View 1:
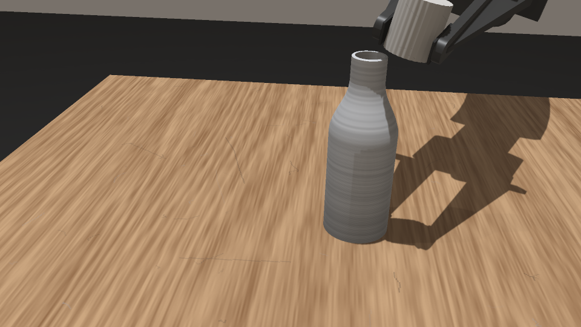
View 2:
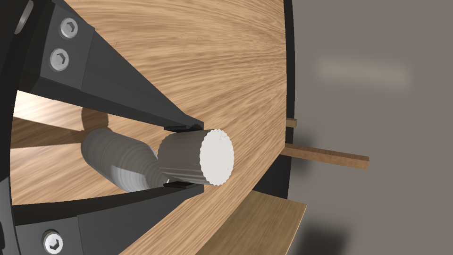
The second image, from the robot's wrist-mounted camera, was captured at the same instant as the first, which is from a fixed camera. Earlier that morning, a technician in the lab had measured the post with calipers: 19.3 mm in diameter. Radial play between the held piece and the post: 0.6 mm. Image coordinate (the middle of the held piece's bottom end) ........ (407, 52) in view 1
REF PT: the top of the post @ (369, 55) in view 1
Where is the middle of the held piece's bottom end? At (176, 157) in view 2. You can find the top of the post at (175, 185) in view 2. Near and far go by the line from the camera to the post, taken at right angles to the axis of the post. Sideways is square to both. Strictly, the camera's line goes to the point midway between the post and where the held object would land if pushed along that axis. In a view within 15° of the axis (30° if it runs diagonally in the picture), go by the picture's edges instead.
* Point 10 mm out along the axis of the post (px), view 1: (371, 36)
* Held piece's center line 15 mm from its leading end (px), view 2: (195, 157)
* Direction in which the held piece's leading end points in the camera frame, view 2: [-0.82, 0.09, 0.57]
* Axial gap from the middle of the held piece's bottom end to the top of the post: 3.1 mm
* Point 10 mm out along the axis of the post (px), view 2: (187, 191)
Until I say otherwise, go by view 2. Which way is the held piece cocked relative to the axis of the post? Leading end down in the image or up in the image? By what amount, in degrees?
10.3° down
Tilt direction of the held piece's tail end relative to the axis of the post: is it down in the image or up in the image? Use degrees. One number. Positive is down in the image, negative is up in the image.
-10.3
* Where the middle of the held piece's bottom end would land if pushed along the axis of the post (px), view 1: (406, 58)
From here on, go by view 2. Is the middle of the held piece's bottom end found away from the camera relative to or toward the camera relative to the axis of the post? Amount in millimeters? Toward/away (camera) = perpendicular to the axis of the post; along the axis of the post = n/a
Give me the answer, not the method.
11.2 mm toward
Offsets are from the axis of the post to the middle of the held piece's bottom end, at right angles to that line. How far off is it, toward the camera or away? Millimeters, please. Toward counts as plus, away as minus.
+11.2 mm
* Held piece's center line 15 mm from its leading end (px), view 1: (417, 25)
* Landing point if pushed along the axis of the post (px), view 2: (172, 155)
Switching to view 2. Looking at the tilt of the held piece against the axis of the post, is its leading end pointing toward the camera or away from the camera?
Away
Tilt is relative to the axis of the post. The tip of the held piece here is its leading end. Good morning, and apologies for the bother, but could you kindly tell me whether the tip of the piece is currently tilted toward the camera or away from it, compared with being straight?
Away
